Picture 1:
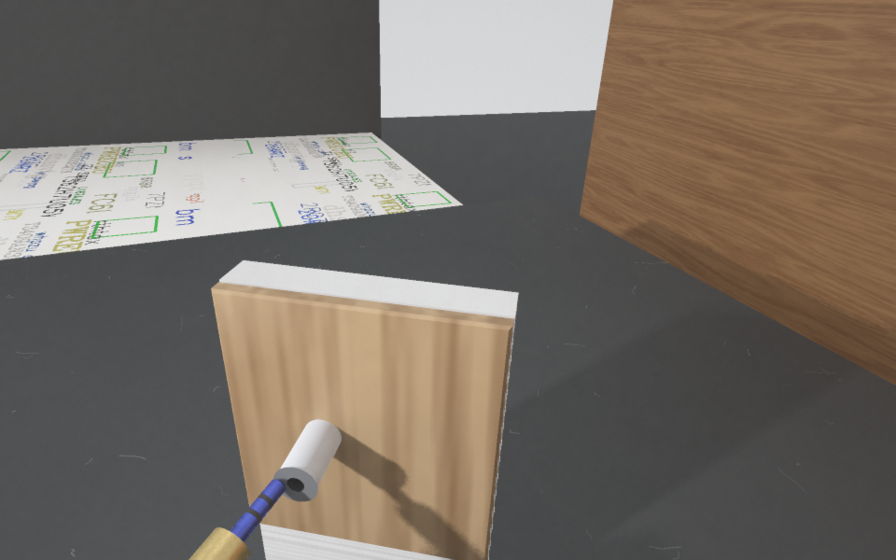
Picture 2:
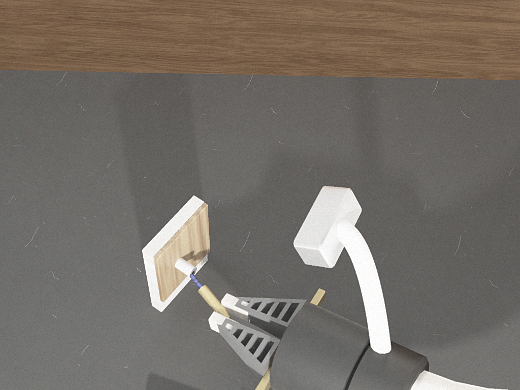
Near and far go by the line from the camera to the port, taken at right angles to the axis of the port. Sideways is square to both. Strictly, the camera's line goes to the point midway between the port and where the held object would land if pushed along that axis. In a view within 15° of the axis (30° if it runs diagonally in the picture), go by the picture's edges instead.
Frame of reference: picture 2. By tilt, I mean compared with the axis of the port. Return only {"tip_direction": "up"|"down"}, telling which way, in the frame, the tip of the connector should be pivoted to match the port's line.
{"tip_direction": "down"}

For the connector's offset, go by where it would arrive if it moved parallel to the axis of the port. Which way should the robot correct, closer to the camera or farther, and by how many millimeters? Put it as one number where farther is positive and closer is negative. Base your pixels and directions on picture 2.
+1.3 mm

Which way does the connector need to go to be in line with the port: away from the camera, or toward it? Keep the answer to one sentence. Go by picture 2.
It needs to go away from the camera.

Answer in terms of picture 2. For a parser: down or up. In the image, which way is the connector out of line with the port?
down

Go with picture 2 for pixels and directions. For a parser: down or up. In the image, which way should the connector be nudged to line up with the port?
up

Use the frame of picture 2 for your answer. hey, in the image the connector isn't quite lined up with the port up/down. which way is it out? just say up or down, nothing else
down
